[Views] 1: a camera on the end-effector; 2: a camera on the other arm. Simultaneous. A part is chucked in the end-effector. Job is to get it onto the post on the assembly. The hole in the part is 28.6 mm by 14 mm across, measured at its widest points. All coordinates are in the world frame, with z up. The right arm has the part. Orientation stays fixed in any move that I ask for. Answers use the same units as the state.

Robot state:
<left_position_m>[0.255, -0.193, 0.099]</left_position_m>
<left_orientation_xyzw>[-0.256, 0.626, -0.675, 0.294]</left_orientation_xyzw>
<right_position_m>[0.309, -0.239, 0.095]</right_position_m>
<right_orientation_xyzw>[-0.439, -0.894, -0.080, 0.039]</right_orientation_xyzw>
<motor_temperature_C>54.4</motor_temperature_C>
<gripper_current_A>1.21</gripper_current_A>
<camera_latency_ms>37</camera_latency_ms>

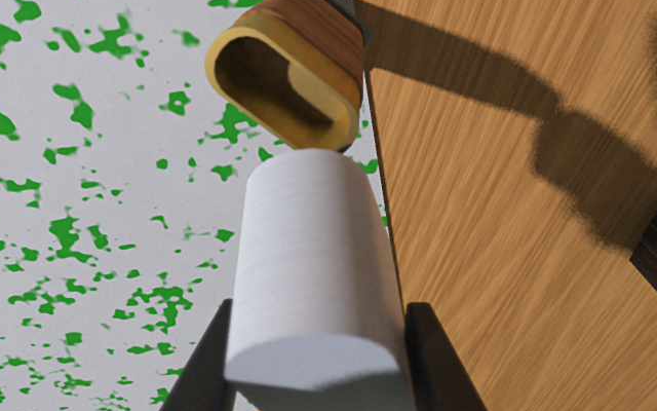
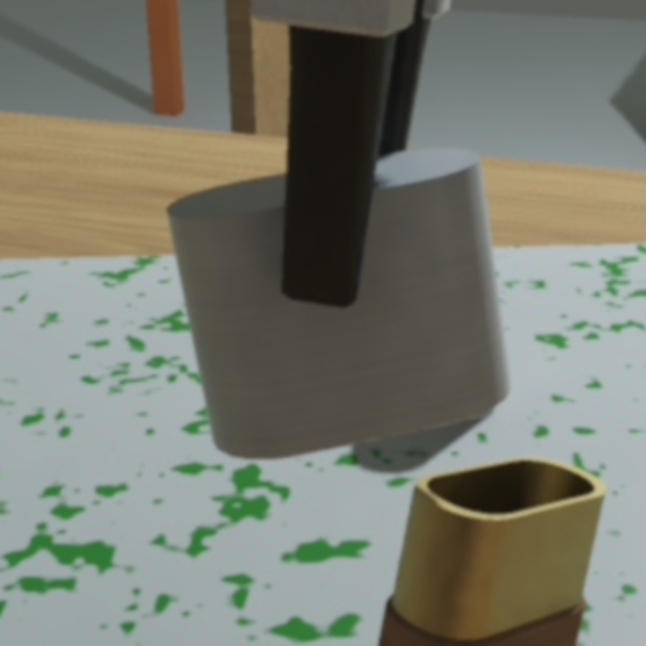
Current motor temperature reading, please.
54.4 C
